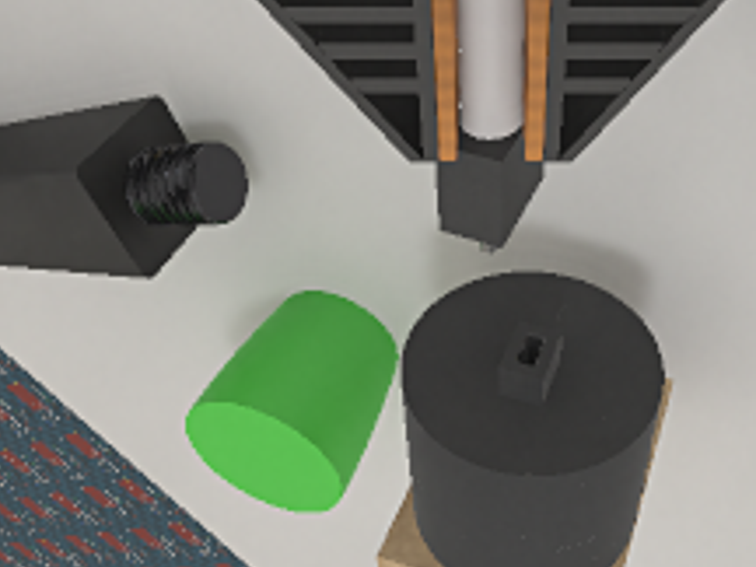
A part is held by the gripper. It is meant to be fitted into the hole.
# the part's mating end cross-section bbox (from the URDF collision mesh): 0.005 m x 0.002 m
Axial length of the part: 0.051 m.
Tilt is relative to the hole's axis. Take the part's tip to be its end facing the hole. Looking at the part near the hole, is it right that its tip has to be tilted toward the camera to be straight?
Yes

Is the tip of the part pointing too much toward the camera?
No

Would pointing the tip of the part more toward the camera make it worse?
No

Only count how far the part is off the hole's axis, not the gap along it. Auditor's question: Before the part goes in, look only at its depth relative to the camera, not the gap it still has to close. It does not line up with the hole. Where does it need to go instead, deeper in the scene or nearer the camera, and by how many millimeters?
Nearer the camera, 4.4 mm

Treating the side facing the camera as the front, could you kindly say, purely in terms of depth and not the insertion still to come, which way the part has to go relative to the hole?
Toward the front

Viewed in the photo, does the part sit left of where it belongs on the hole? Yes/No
Yes
